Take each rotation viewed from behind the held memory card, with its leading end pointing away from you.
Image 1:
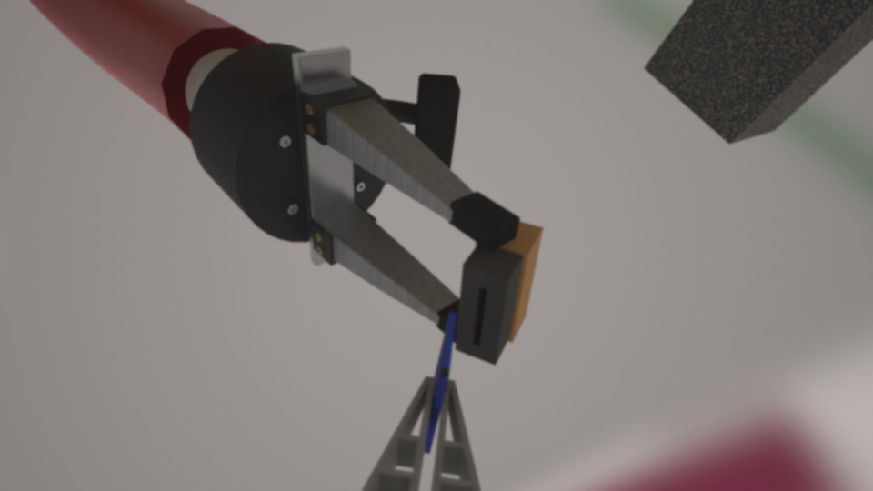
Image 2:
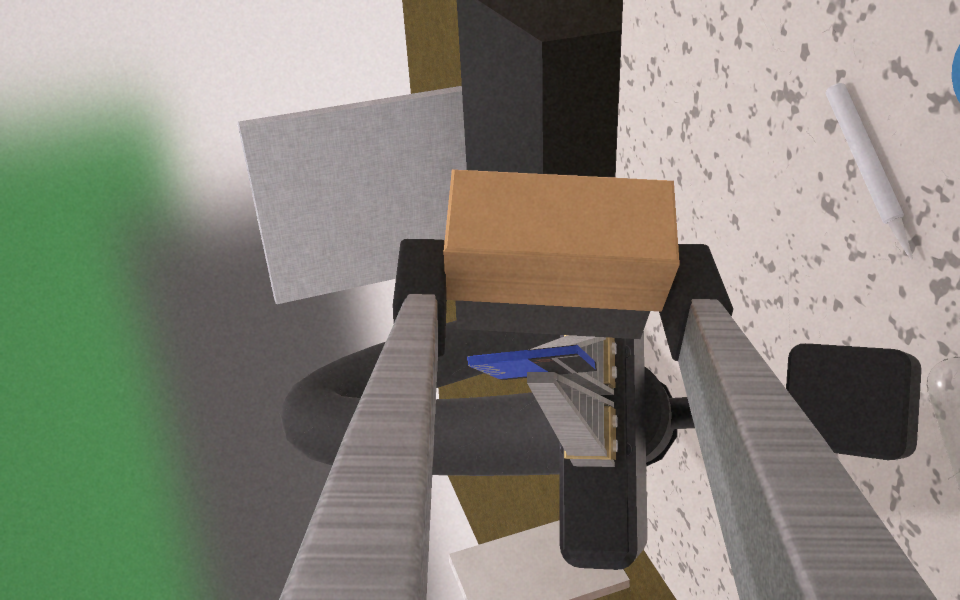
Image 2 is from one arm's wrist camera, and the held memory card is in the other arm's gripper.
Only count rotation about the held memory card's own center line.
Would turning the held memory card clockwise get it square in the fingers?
No
